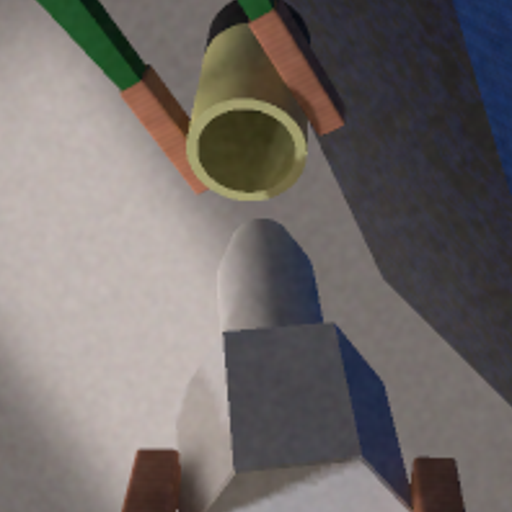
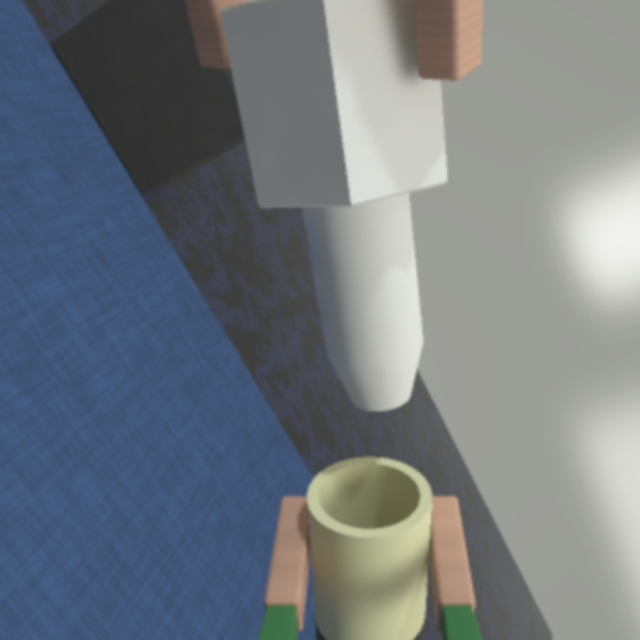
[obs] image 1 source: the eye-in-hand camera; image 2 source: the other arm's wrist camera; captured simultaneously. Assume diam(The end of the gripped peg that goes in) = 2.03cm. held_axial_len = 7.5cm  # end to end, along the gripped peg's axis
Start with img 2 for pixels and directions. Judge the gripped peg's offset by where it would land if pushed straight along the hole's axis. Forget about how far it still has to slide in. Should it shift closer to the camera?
Yes
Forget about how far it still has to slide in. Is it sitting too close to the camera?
No
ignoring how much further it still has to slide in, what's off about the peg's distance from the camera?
it's too far
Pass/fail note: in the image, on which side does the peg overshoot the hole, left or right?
Right
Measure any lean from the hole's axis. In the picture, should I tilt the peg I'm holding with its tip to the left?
Yes
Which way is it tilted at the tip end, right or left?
right
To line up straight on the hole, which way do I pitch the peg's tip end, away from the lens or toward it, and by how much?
Away from the lens, 3°
